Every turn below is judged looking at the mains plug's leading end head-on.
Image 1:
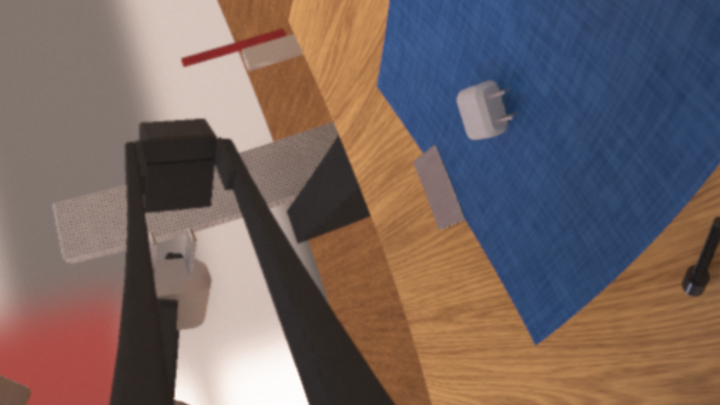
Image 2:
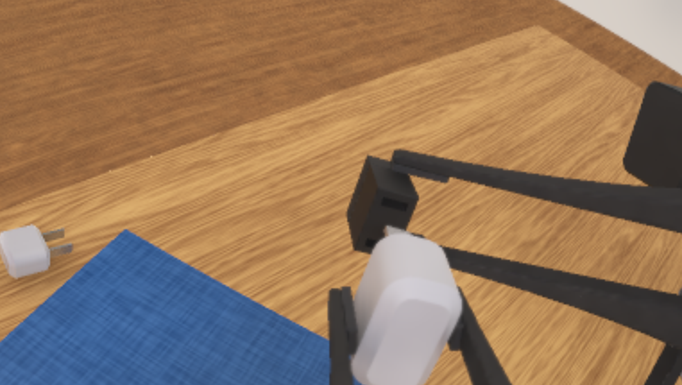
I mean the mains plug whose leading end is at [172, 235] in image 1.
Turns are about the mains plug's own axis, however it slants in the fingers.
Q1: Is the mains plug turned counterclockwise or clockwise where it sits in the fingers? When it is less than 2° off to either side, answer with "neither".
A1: counterclockwise
